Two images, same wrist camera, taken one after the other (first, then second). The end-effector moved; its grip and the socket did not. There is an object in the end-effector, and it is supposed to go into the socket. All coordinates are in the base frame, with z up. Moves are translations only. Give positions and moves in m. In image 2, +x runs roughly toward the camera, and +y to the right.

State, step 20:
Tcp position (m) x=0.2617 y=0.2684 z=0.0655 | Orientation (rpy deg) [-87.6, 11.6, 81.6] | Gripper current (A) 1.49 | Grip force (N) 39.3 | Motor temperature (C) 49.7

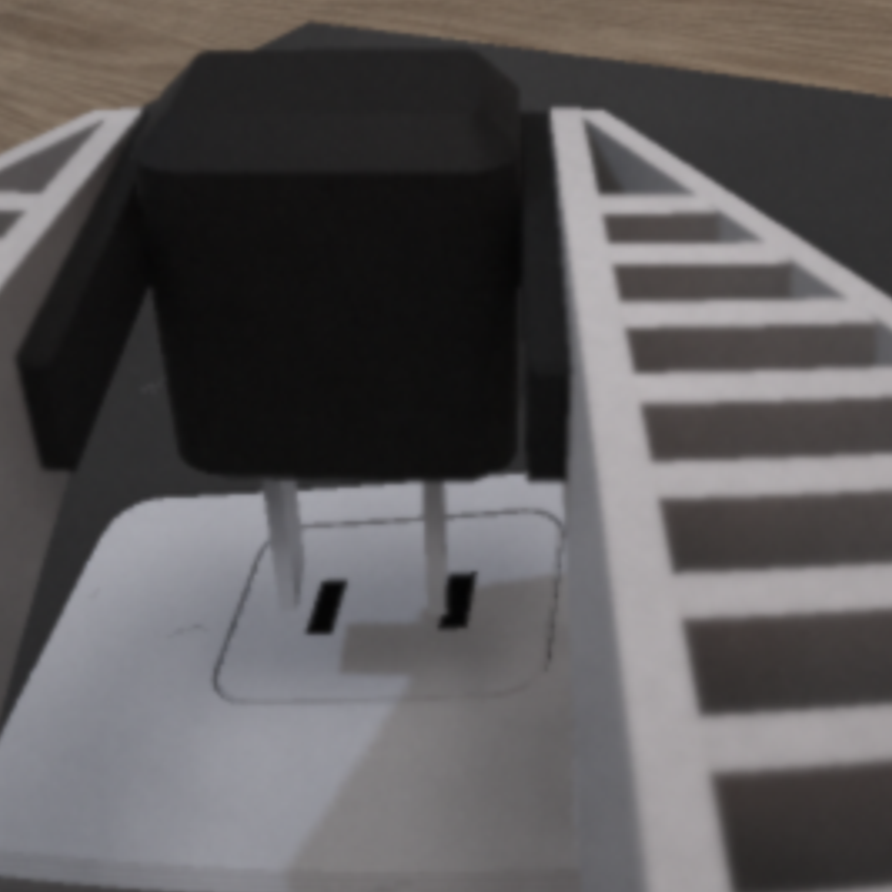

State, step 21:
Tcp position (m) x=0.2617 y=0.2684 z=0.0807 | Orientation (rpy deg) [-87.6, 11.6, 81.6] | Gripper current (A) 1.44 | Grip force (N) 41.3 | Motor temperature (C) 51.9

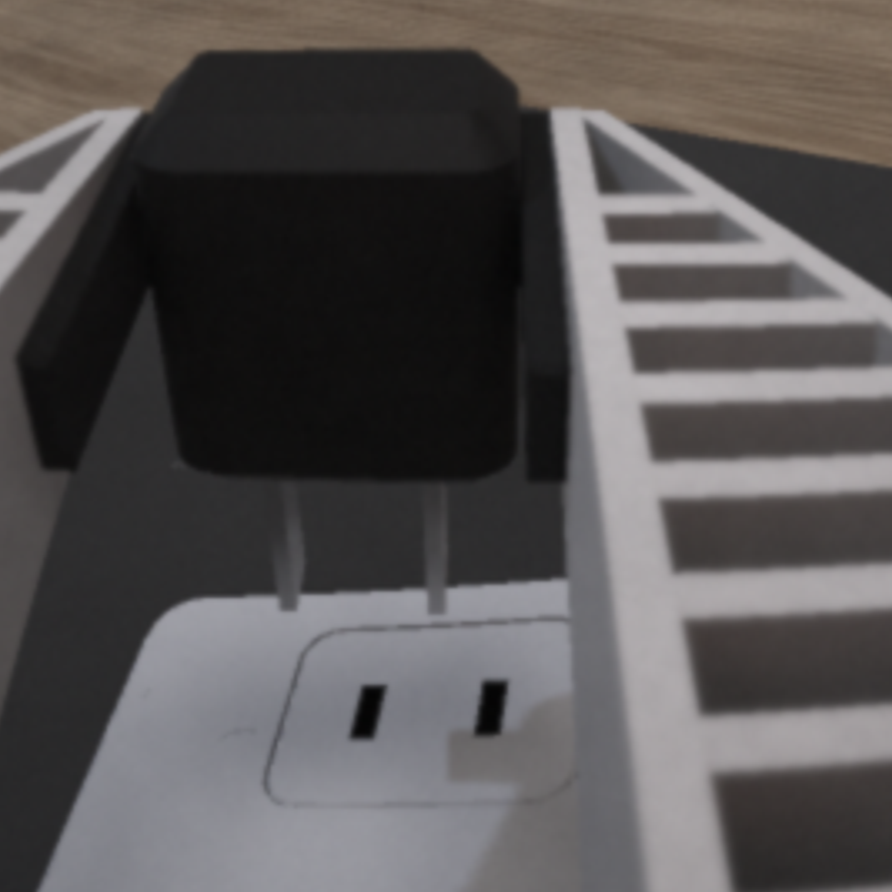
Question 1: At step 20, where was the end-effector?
x=0.2617 y=0.2684 z=0.0655
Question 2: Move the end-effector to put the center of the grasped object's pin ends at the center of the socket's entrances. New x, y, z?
x=0.2573 y=0.2696 z=0.0594
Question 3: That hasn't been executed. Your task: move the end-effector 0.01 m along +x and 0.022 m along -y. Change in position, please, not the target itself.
x=0.0100 y=-0.0220 z=0.0000
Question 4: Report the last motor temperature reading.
51.9 C
